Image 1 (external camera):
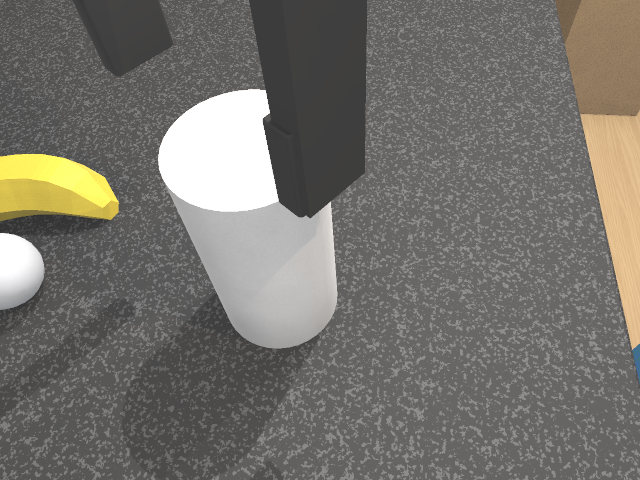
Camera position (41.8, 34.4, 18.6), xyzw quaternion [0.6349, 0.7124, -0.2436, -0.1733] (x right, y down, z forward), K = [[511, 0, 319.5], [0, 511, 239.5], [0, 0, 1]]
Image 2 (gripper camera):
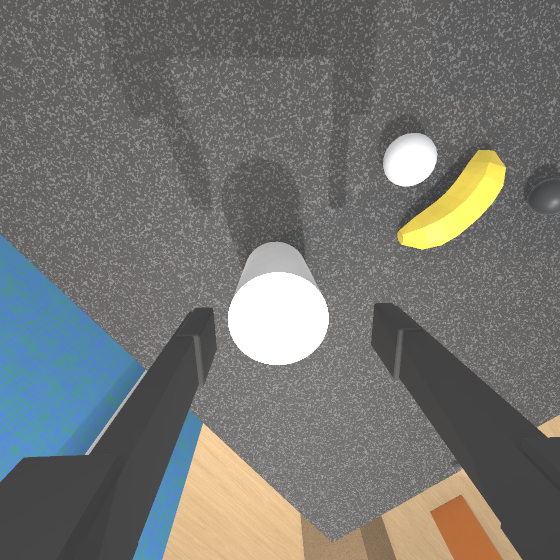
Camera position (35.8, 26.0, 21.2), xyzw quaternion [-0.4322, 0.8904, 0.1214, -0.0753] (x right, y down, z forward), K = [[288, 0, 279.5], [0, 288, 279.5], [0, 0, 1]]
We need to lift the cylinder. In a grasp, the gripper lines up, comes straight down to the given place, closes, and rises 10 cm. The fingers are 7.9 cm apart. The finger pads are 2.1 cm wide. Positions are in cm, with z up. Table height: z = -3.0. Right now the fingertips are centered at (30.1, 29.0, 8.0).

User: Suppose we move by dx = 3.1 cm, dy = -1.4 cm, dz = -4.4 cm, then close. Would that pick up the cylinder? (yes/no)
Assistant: no

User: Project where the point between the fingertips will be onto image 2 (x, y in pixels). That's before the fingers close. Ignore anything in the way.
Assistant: (276, 248)

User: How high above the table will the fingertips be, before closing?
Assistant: 6.6 cm
